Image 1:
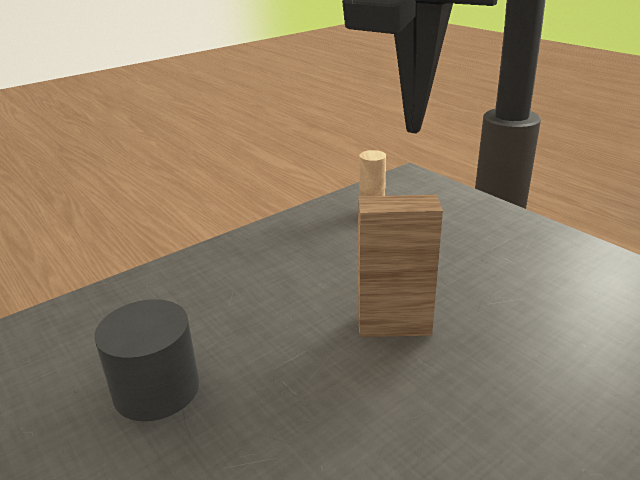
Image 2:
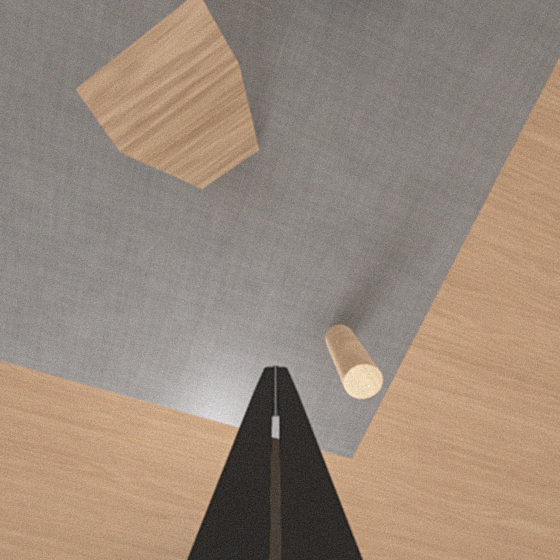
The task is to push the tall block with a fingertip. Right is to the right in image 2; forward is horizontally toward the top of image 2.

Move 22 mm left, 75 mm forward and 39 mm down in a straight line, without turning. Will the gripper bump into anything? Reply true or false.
false
